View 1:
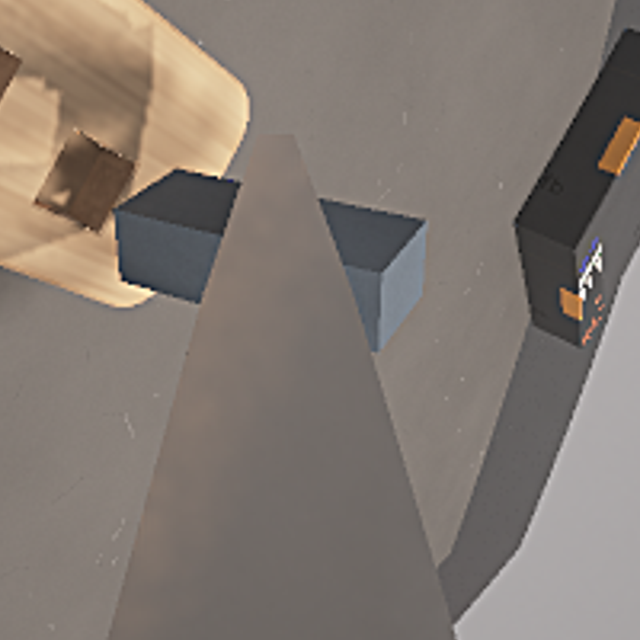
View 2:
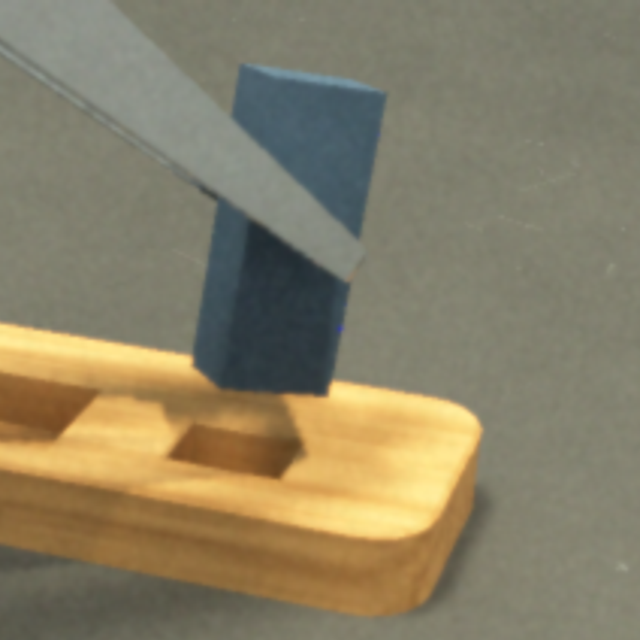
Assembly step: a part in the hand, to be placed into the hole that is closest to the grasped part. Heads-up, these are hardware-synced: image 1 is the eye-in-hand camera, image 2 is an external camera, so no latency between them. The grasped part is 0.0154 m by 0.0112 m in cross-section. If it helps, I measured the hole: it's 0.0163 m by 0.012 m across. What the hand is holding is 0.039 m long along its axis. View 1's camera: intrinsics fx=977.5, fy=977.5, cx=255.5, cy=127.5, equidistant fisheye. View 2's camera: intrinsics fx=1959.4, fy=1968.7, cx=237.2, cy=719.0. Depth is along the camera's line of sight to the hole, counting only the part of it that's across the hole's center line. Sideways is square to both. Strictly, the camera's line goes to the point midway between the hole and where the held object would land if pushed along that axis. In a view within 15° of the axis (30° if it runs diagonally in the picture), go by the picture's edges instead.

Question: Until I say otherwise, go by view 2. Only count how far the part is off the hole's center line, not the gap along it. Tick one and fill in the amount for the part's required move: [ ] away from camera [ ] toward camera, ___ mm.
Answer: Away from camera, 1.5 mm

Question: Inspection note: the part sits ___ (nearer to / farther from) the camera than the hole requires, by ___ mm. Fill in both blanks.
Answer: Nearer to, 1.5 mm

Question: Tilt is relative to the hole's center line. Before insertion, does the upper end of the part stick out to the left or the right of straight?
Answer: right

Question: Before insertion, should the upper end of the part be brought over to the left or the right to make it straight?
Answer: left

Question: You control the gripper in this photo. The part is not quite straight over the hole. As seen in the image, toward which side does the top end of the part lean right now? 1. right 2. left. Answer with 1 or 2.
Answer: 1

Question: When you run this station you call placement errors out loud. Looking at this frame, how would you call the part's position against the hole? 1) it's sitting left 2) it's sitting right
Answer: 2

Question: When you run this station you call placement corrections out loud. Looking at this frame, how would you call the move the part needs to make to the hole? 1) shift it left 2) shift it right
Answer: 1

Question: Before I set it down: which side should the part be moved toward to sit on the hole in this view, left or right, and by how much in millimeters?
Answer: Left, 2.9 millimeters

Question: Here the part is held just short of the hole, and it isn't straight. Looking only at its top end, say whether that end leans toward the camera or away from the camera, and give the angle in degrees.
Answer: Away from the camera, 12°

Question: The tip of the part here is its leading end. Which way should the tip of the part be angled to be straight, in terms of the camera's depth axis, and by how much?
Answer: Away from the camera, 12°

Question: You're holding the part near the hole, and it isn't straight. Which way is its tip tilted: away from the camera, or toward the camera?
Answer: toward
